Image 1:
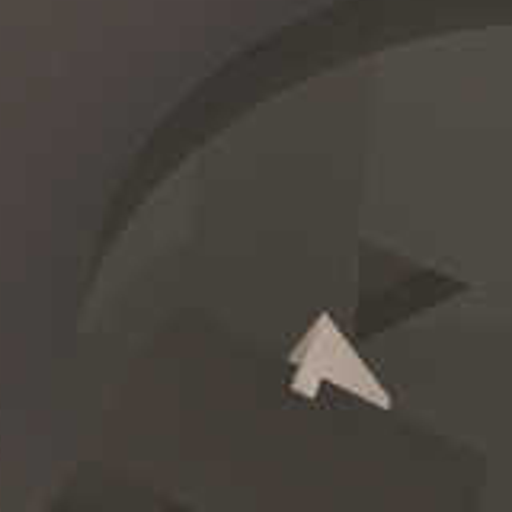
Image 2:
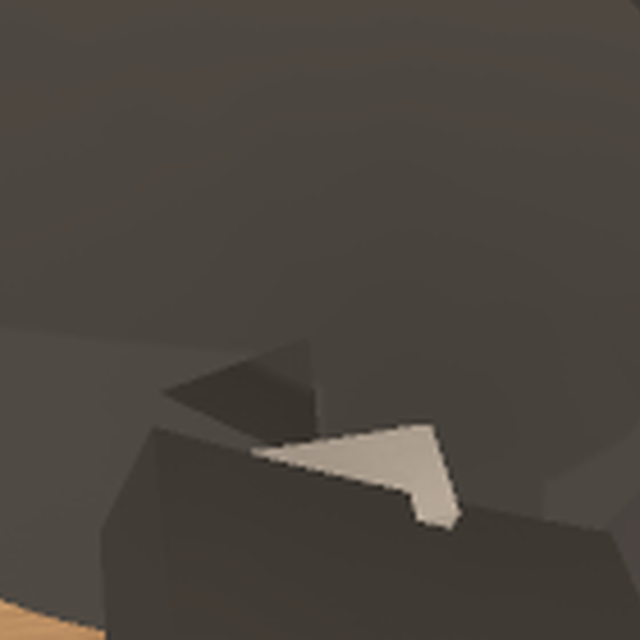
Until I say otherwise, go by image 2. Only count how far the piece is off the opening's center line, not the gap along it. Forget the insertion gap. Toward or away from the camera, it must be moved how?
Away from the camera
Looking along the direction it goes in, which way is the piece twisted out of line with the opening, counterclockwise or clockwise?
It's twisted 26° clockwise out of line.
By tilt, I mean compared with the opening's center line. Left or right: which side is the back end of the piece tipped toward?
Right
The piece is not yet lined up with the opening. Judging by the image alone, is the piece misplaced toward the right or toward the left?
Toward the right
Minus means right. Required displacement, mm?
6.6 mm
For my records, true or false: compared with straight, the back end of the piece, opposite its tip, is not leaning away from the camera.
True
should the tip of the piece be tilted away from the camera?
no
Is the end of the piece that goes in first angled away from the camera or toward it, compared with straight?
away
